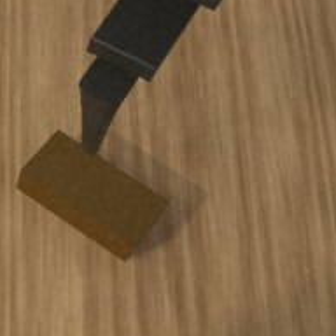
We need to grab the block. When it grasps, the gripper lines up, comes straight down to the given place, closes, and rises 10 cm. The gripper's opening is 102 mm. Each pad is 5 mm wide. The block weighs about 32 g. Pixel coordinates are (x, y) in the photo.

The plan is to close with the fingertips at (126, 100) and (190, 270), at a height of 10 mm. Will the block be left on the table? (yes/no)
yes
